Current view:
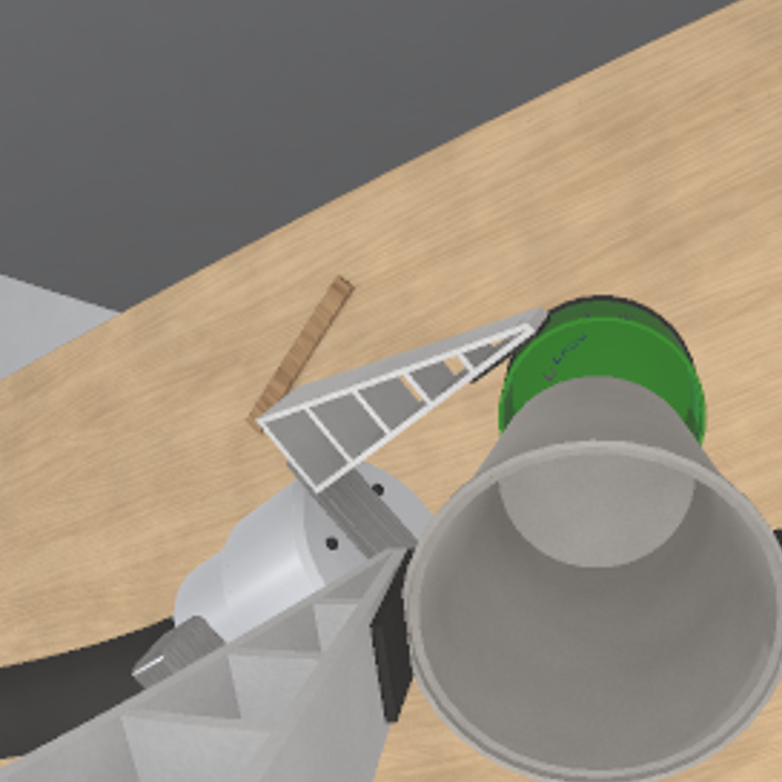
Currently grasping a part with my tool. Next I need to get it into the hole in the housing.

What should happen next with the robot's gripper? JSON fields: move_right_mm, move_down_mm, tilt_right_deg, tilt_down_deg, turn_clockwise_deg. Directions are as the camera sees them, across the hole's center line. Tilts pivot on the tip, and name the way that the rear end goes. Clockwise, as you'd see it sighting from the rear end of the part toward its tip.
{"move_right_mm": 2.0, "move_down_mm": 1.6, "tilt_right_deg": 0, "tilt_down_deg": 2, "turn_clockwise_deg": 0}
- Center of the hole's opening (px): (602, 419)
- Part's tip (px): (596, 475)
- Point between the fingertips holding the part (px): (597, 587)
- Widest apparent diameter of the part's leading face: 204 px
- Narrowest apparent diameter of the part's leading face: 192 px
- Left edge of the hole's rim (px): (502, 418)
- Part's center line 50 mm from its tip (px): (597, 545)
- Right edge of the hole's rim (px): (702, 418)
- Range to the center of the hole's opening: 29.1 cm
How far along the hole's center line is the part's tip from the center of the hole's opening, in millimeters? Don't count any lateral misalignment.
Unclear from nearly end-on: roughly 55 to 85 mm. A side view would help.
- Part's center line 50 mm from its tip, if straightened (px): (597, 554)
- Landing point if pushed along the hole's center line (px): (595, 414)
